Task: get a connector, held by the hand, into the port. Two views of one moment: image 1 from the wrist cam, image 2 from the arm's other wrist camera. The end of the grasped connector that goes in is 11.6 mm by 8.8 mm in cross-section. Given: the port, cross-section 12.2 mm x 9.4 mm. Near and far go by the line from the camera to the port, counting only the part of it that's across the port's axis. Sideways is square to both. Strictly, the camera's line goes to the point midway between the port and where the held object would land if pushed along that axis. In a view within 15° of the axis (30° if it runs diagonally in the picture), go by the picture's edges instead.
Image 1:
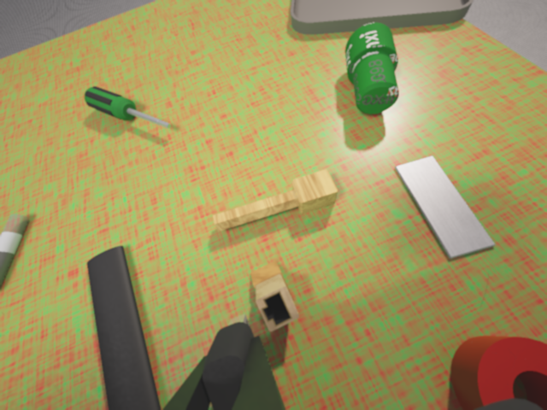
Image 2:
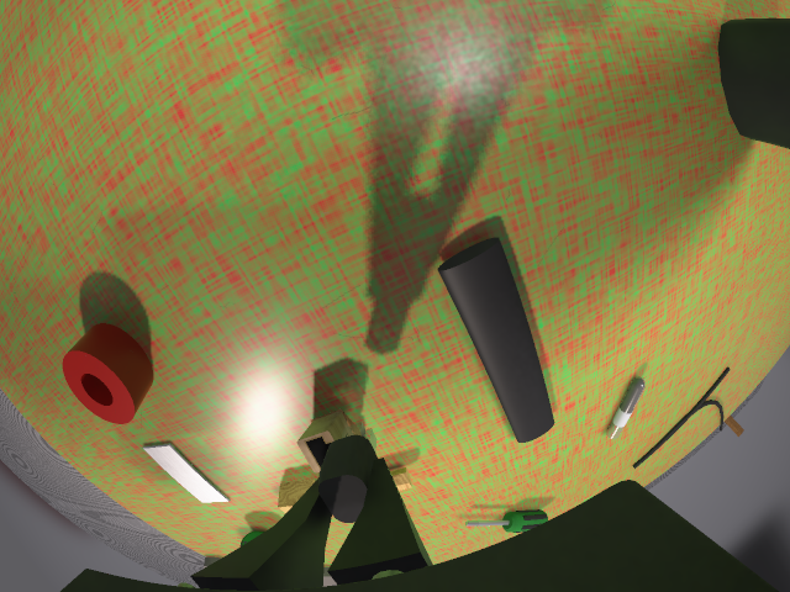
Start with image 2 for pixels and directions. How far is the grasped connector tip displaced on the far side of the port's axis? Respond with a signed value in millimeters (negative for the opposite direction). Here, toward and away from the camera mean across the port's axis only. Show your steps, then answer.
Image 2: tip at (359,438), port at (321,452)
Image 1: tip at (242,329), port at (277,308)
Let g be the gap along the axis, d the offset away from image 2's camera, and s the offset to the right in image 2
s ≈ 10.2 mm
In image 2 it looks -11.5 mm out along the axis: 0.55 g + 0.83 d - 0.06 s = -11.5
In image 1 it looks 4.1 mm out along the axis: 0.38 g - 0.72 d - 0.58 s = 4.1
Solving: g = 0.7 mm, d = -13.6 mm
=> -13.6
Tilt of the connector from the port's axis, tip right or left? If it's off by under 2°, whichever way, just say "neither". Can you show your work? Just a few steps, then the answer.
Tip at (359,438)
30 mm back along its center line: (350,487)
If it were straight, that would be at (342,484)
The difference has a component of 8.9 px right
At about 3.67 px/mm, that's 8.9 / 3.67 = 2.4 mm
Its tail end leans asin(2.4 / 30) = 5° that way, so its tip points left
=> Left
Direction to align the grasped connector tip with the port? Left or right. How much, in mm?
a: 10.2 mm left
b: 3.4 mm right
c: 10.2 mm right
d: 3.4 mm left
a
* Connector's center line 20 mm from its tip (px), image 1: (236,355)
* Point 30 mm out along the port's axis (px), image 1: (287,347)
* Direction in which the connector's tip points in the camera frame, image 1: [0.01, 0.06, 1.00]
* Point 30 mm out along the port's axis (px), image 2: (294,498)
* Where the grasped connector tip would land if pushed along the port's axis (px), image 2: (360,437)
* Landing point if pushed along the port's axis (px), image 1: (242,328)
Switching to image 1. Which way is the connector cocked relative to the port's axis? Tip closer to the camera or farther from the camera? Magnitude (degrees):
2° farther
